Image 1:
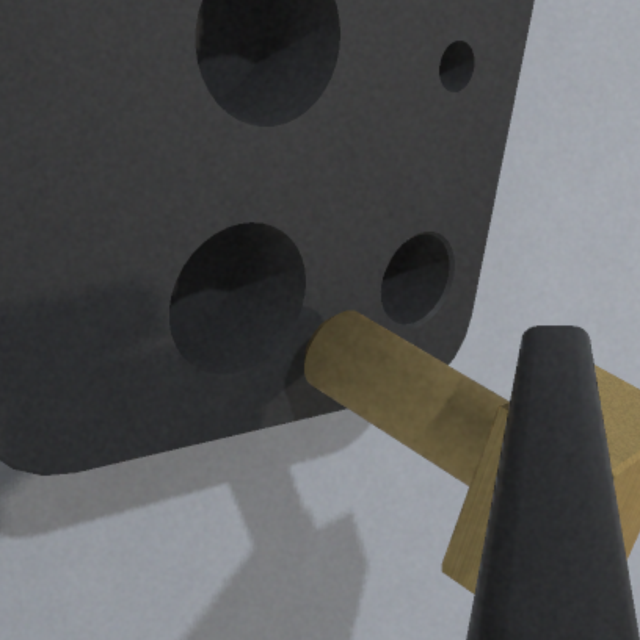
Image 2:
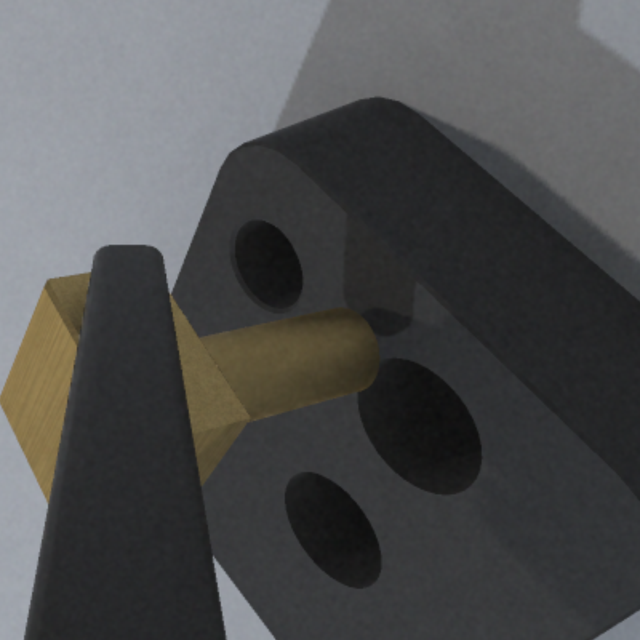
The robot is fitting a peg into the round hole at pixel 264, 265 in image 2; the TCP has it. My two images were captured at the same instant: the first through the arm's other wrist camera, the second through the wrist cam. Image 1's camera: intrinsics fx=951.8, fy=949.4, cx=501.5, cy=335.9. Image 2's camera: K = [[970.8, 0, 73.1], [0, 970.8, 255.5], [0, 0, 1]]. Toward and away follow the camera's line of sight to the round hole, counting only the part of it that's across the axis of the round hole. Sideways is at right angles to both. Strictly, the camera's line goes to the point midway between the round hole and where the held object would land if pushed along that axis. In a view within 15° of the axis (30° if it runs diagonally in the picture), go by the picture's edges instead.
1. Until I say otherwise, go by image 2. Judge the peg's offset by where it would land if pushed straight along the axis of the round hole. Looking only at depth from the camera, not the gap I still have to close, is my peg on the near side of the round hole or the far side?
It's on the near side.
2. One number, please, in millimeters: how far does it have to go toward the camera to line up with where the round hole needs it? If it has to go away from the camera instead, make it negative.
-12 mm
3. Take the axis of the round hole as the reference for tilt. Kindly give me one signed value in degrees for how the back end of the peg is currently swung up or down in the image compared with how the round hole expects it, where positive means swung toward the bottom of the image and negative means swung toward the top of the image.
-11.1°
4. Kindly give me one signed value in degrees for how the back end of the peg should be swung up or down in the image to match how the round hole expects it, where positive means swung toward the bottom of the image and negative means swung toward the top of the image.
+11.1°
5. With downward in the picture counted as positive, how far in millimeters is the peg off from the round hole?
+15 mm
